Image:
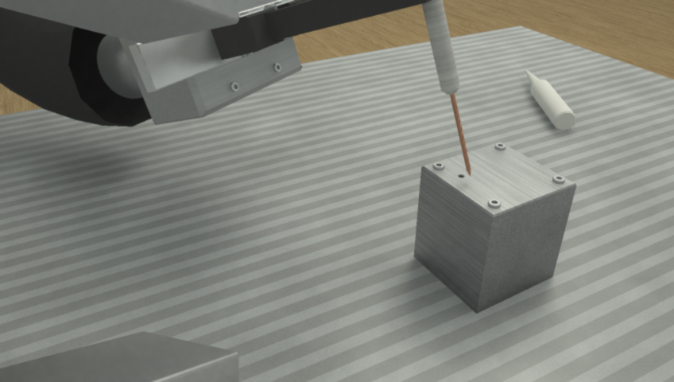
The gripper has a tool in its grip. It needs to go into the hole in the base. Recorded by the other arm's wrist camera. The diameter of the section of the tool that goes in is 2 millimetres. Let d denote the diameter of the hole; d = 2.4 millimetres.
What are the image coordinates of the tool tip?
[470, 176]
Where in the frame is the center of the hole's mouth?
[461, 175]
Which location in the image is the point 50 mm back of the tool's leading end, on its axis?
[445, 64]
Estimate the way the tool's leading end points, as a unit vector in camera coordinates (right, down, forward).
[0.28, 0.90, 0.33]
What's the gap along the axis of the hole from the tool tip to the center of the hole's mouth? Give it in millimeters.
2.5 mm
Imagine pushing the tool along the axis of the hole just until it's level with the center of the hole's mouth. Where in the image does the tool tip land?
[469, 181]
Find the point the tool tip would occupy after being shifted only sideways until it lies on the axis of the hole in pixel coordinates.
[461, 171]
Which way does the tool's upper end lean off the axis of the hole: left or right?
Left
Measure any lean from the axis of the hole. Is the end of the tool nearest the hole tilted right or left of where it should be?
right
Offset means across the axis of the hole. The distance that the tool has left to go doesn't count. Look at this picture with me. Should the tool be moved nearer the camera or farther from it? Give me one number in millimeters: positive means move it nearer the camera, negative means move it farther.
-3.7 mm
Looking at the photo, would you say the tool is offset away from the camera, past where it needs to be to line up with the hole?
No
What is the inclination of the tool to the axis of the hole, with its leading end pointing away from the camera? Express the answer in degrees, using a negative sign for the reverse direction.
-7
